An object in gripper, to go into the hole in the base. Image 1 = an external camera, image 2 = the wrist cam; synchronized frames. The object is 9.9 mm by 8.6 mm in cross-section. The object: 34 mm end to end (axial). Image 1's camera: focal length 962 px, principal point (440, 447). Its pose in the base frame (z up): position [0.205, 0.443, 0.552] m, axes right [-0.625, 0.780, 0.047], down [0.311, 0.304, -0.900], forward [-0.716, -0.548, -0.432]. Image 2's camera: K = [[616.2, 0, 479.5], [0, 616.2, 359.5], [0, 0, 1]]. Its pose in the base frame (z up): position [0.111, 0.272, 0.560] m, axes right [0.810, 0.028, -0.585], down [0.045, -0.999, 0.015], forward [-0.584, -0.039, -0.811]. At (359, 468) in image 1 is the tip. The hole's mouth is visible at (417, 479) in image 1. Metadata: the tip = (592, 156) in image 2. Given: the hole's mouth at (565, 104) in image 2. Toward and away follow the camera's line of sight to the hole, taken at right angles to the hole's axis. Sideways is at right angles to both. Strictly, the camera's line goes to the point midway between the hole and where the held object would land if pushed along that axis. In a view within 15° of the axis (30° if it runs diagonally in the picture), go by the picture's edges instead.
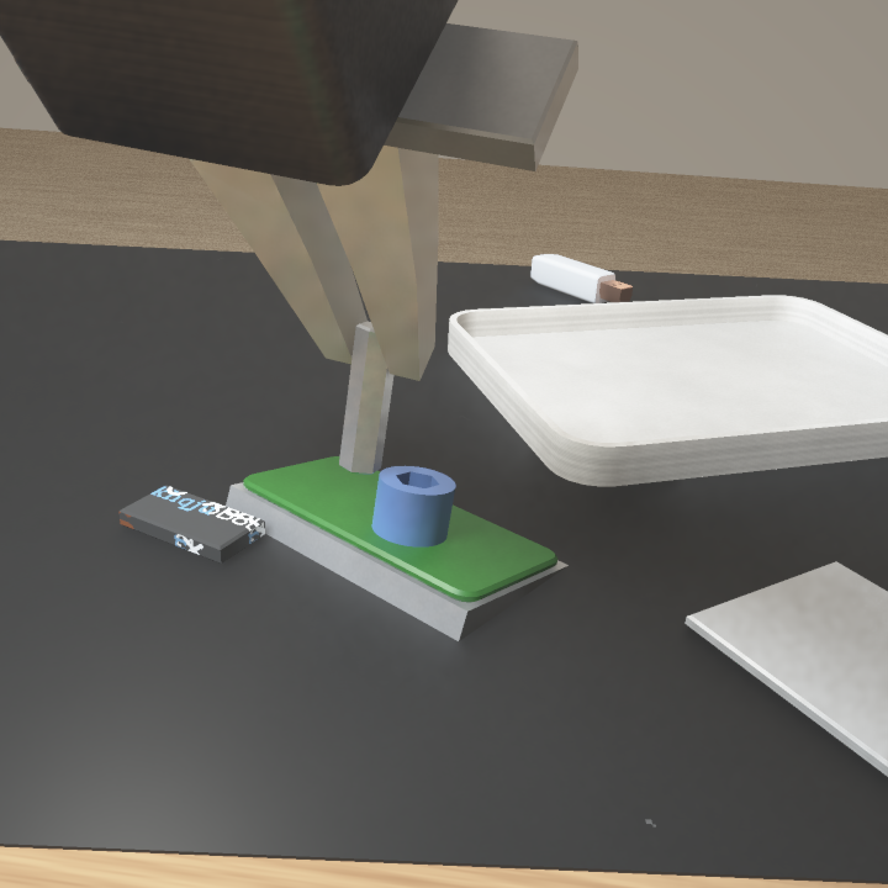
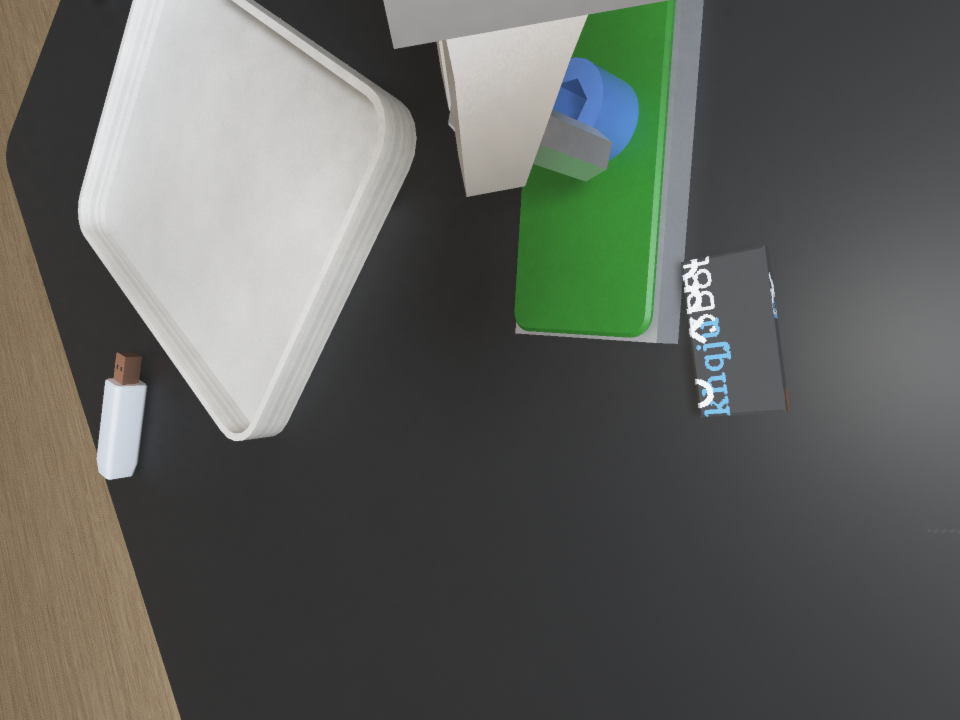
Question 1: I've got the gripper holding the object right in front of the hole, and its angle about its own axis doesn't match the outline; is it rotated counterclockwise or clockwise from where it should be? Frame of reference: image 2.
It's rotated 20.2° counterclockwise from where it should be.
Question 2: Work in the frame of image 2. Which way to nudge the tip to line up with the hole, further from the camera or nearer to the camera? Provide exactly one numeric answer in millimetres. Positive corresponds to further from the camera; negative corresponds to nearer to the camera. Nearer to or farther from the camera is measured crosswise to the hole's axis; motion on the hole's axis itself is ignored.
12
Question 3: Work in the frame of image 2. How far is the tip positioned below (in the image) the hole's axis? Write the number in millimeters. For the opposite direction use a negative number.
7
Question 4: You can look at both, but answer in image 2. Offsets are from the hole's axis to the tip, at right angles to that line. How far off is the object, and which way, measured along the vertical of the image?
7 mm toward the bottom
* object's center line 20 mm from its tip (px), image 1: (370, 386)
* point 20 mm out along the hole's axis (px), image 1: (430, 397)
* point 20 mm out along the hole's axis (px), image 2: (497, 72)
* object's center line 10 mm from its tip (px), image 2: (561, 143)
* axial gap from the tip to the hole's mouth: 0 mm
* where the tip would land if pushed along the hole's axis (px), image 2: (593, 156)
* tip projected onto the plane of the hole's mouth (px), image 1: (359, 469)
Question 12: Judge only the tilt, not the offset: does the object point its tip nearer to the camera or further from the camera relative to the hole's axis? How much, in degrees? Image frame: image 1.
nearer, 0.2°
